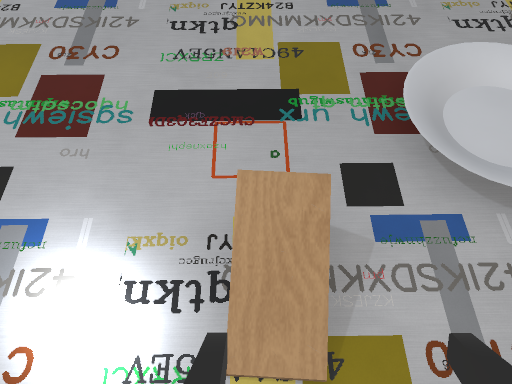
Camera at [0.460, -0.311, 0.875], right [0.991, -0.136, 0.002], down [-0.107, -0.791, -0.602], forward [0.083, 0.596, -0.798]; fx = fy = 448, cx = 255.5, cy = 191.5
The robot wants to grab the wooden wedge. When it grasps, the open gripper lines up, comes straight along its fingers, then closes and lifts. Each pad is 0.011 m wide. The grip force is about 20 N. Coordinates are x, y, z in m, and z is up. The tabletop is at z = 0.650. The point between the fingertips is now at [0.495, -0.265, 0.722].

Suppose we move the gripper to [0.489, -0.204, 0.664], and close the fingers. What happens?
It's held firmly, and lifts cleanly.

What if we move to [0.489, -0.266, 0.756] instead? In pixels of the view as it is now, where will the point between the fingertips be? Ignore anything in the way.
[335, 311]
